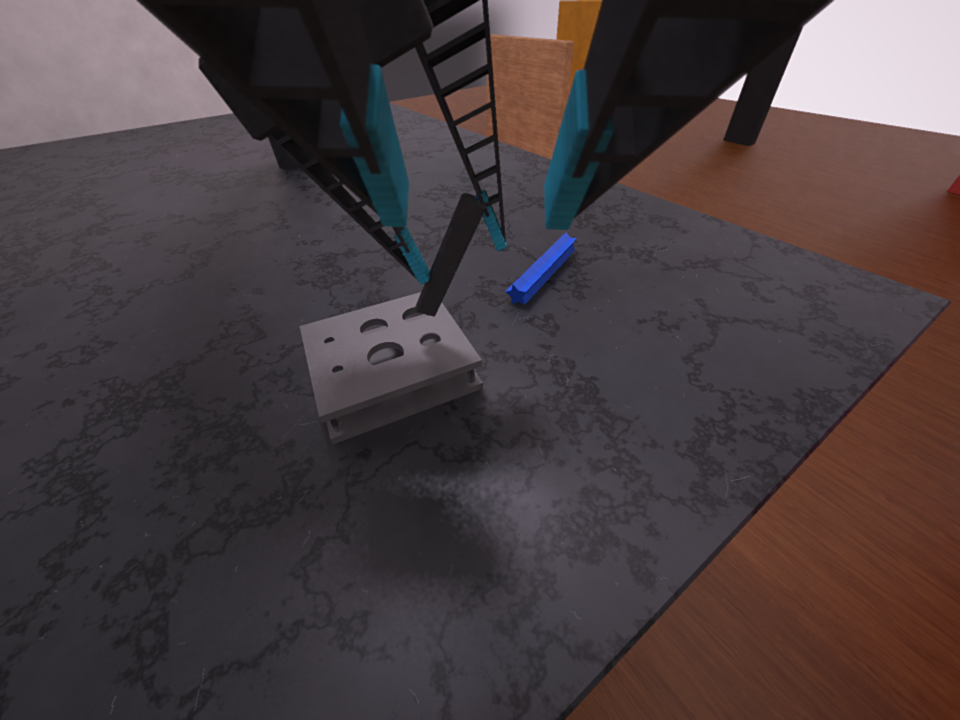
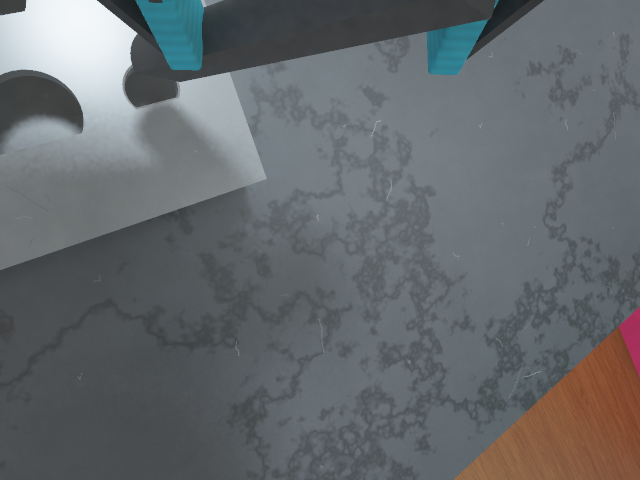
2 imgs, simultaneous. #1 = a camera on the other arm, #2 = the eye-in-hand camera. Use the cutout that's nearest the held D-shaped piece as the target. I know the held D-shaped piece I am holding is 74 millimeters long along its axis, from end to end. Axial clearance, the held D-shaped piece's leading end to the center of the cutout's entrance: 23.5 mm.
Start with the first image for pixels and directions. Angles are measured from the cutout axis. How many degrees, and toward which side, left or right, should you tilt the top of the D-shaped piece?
25 degrees, left
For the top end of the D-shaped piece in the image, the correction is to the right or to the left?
left
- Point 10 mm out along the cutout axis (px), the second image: (154, 76)
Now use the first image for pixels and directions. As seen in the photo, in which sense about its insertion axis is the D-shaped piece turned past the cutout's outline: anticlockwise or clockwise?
clockwise
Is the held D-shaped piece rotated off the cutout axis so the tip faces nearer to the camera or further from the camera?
Further
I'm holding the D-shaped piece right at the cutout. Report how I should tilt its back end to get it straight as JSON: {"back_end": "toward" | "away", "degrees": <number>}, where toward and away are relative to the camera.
{"back_end": "away", "degrees": 8}
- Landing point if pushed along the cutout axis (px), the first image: (430, 339)
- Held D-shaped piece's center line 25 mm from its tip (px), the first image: (439, 278)
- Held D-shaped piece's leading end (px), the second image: (158, 59)
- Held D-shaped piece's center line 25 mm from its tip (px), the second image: (228, 40)
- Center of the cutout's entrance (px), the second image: (151, 87)
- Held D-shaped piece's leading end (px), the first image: (425, 310)
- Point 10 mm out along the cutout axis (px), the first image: (428, 327)
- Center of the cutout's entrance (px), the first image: (430, 339)
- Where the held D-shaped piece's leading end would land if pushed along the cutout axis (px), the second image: (151, 87)
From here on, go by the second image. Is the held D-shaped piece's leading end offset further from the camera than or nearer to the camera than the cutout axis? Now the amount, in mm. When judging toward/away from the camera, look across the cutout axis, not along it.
0 mm
